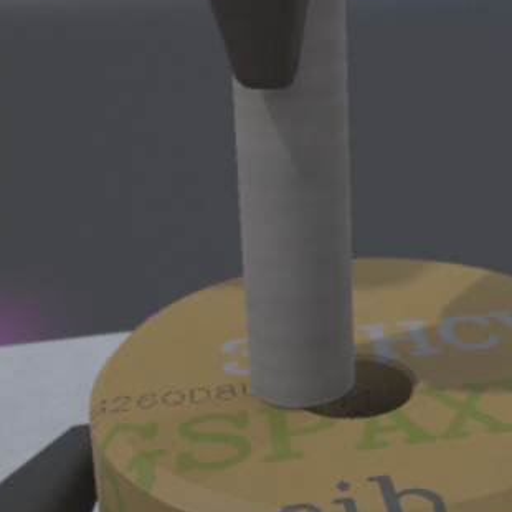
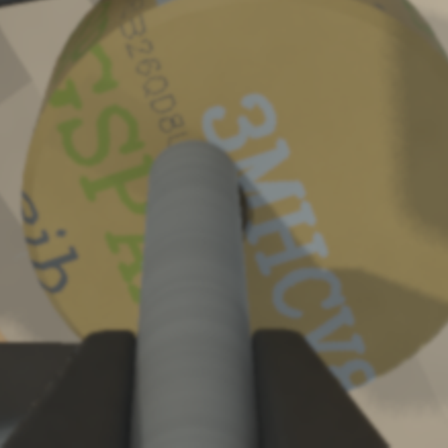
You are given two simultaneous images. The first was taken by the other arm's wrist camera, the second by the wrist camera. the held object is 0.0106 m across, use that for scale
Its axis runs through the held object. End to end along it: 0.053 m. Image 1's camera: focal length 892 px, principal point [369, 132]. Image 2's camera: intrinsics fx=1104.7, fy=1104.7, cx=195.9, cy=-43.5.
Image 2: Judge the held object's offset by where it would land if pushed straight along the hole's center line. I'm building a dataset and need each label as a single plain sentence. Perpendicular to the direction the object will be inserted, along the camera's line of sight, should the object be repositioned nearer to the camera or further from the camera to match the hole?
It should be repositioned further from the camera.
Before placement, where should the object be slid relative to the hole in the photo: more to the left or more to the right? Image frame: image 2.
It should be slid more to the right.
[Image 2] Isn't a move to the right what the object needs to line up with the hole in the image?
Yes
